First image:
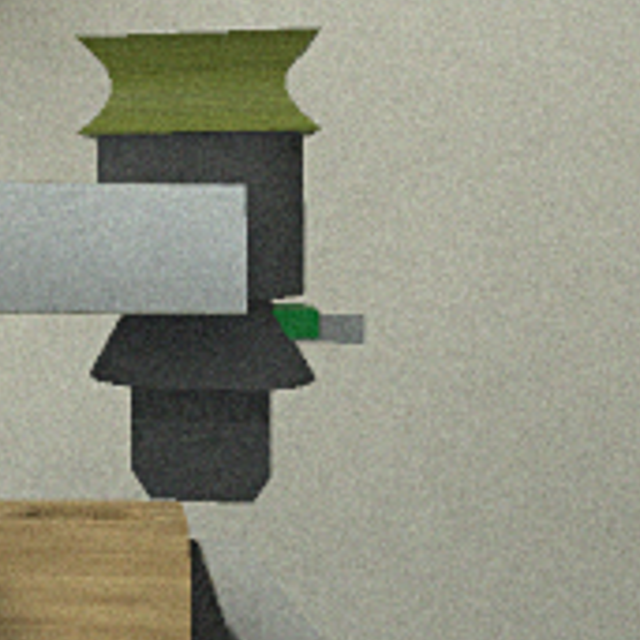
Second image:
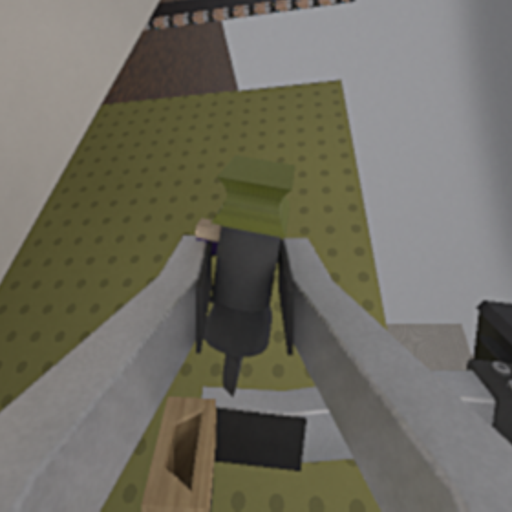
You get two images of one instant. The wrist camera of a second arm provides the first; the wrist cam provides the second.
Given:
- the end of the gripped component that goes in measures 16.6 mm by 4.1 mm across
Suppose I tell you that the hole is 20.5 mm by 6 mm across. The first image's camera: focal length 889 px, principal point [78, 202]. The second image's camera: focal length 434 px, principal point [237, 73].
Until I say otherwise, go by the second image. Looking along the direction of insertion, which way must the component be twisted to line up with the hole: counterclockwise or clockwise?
counterclockwise

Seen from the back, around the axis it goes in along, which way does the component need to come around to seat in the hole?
Counterclockwise

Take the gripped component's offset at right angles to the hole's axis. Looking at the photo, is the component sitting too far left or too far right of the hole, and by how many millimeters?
Too far right, 10.8 mm

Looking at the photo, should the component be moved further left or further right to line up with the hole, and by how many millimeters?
Further left, 10.8 mm

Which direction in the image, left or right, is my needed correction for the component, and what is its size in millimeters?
Left, 10.8 mm

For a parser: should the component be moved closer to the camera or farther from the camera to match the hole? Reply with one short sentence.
It should be moved closer to the camera.

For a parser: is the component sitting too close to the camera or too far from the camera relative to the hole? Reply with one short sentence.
It is too far from the camera.

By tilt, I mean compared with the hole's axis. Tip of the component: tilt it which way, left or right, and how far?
6° to the right

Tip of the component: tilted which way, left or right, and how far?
6° to the left

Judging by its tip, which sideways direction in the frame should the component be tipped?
Right
